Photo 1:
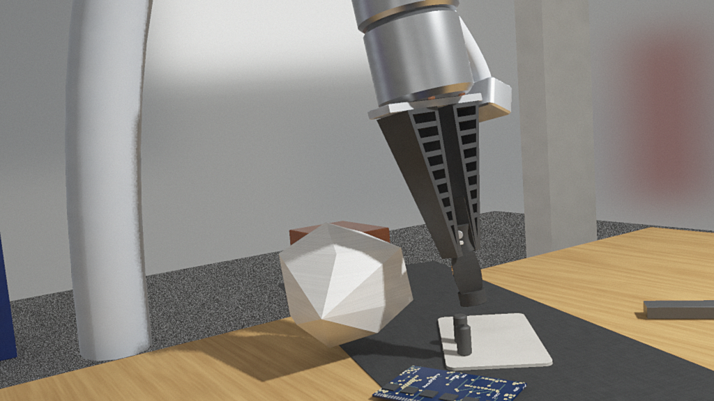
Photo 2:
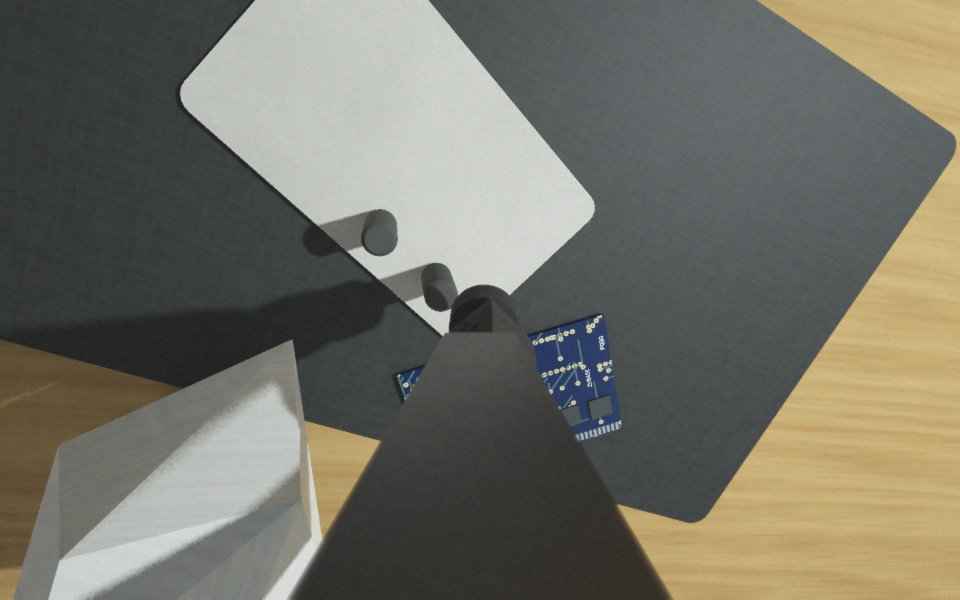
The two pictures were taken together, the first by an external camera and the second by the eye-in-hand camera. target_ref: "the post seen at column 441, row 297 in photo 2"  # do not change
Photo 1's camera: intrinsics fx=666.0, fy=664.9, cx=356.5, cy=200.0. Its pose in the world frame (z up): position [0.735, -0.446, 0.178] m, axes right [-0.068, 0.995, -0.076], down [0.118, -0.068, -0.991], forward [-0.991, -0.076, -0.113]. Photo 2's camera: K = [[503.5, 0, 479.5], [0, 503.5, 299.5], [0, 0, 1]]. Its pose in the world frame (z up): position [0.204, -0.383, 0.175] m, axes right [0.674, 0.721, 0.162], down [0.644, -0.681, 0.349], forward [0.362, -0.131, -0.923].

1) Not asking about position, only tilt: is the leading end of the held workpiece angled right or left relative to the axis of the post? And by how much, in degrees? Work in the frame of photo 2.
10° right

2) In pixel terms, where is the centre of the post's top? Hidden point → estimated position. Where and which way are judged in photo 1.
[463, 325]

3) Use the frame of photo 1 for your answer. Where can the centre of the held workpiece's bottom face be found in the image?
[473, 303]

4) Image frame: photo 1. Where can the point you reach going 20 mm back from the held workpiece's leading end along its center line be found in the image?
[467, 276]

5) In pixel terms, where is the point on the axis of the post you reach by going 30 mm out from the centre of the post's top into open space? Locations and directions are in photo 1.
[460, 286]

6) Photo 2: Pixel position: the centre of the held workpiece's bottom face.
[483, 314]

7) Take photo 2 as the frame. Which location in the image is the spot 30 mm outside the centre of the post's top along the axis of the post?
[452, 336]

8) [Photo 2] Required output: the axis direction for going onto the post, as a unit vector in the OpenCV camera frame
[-0.16, -0.35, 0.92]

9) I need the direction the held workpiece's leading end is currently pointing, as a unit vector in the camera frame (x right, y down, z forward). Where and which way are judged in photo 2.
[0.00, -0.40, 0.92]

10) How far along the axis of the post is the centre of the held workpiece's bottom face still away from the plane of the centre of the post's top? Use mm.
18 mm

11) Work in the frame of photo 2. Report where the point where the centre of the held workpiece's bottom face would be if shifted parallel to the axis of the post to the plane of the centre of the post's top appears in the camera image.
[474, 293]

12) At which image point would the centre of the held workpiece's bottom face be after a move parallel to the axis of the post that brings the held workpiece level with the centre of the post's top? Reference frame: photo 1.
[475, 327]

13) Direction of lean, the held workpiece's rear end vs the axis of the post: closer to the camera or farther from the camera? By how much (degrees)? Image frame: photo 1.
4° farther

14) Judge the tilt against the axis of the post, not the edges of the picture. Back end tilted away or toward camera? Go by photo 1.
away

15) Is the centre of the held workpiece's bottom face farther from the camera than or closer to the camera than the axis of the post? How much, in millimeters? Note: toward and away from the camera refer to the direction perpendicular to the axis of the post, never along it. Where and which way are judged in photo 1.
6 mm closer

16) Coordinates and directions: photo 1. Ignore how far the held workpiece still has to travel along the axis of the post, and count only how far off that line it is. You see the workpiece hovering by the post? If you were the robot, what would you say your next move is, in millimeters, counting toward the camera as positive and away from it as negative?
-6 mm
